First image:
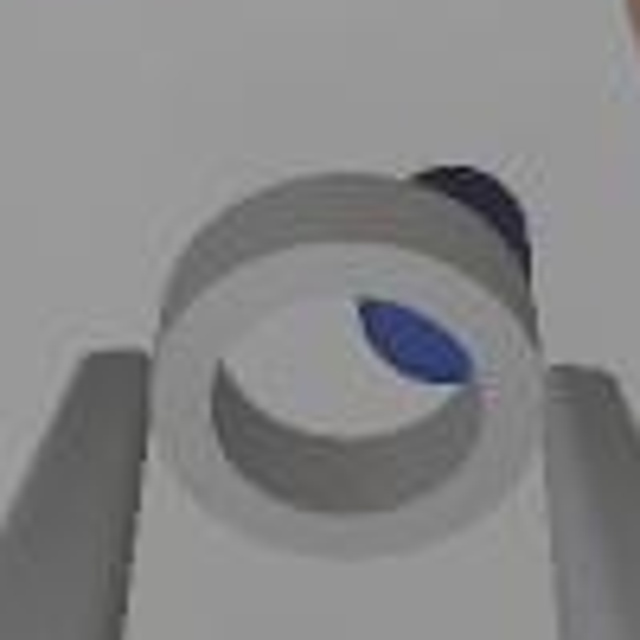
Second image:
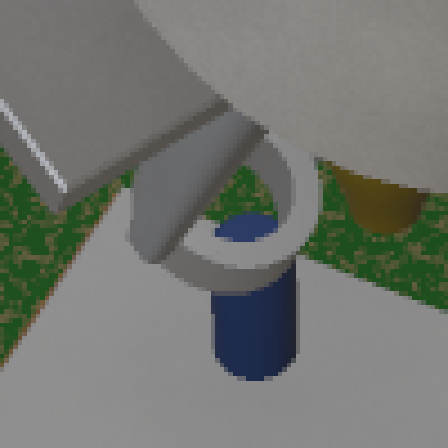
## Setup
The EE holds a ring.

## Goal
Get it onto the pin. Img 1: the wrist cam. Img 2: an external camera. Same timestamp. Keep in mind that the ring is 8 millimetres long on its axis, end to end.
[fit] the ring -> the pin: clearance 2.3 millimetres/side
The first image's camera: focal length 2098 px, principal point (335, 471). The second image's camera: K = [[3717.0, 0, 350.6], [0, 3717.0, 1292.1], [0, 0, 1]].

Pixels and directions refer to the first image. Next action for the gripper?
Swing the ring's rear end 4° to the left and 21° toward the top of the picture, pivoting on its leading end. Shift the ring 5.7 mm to the right. Then slide it straight on.
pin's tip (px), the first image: (443, 302)
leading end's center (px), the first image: (348, 334)
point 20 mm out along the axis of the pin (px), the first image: (432, 378)
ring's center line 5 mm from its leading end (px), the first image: (347, 381)
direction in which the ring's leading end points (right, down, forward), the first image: [0.01, -0.62, 0.78]
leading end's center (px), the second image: (217, 211)
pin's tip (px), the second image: (252, 242)
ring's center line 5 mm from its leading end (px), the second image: (227, 193)
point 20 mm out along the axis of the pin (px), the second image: (248, 138)
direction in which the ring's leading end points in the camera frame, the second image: [-0.30, 0.19, 0.94]
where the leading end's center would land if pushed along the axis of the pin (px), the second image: (220, 264)
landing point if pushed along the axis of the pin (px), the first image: (359, 297)
